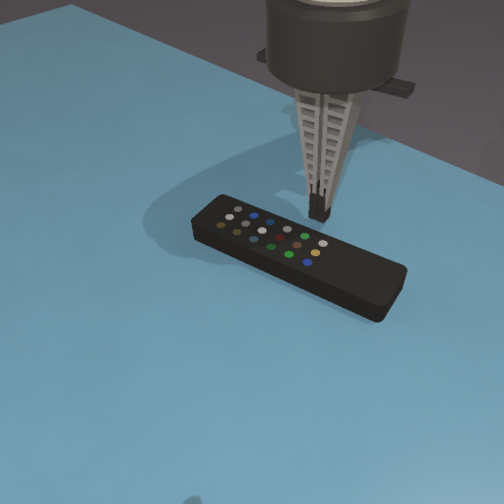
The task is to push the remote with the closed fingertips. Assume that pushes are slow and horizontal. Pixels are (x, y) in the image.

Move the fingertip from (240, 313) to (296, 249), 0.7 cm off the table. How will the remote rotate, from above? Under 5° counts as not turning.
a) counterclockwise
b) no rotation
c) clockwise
b
